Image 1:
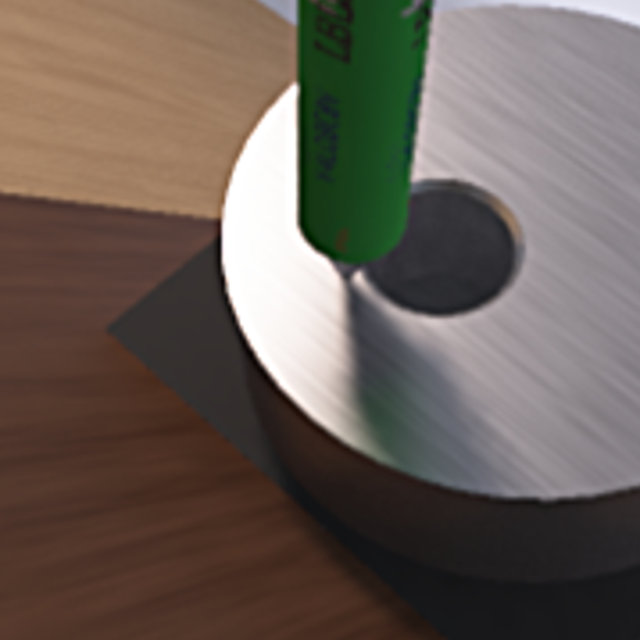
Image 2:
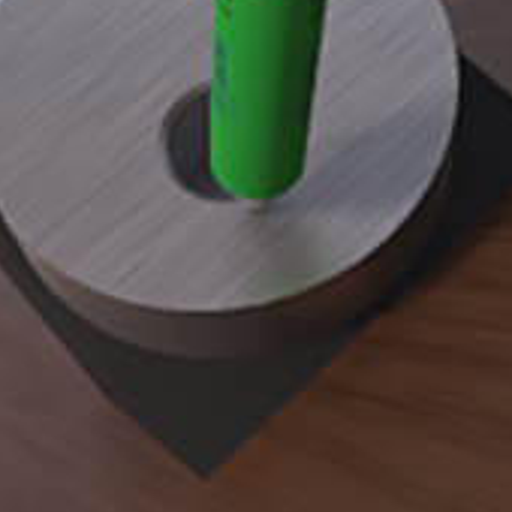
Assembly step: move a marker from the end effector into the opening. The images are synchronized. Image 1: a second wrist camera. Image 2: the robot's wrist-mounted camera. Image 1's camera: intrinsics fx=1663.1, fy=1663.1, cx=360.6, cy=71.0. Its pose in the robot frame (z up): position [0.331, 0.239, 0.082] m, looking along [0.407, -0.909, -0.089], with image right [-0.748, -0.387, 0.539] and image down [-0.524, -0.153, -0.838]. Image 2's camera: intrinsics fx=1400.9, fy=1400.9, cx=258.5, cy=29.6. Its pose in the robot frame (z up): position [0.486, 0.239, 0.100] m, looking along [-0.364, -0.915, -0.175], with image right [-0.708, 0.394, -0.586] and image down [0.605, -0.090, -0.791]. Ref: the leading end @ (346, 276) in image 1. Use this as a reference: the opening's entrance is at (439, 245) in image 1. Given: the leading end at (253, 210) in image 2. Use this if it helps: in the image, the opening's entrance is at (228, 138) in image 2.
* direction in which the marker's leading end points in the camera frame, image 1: [-0.04, 0.56, 0.82]
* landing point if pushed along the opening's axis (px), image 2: (253, 210)
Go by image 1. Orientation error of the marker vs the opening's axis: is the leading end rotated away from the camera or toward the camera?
away
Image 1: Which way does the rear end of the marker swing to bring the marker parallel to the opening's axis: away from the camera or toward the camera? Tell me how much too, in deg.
away, 7°
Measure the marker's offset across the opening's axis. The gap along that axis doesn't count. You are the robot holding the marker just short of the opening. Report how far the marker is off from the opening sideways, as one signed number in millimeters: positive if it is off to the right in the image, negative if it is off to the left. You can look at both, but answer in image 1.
-14.0 mm
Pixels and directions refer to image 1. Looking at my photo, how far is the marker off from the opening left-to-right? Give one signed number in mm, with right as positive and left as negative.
-14.0 mm
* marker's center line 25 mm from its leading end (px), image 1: (352, 191)
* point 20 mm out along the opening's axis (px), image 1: (440, 163)
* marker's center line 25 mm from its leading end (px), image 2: (259, 138)
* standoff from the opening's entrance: 0.3 mm
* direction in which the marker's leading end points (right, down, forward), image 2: [-0.04, 0.56, 0.82]
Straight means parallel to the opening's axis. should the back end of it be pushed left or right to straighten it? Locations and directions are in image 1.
left
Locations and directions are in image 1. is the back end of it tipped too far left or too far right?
right
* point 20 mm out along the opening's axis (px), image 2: (216, 85)
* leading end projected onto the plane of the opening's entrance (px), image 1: (346, 277)
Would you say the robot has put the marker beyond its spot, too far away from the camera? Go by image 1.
No
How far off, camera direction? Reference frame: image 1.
5.3 mm too close to the camera.
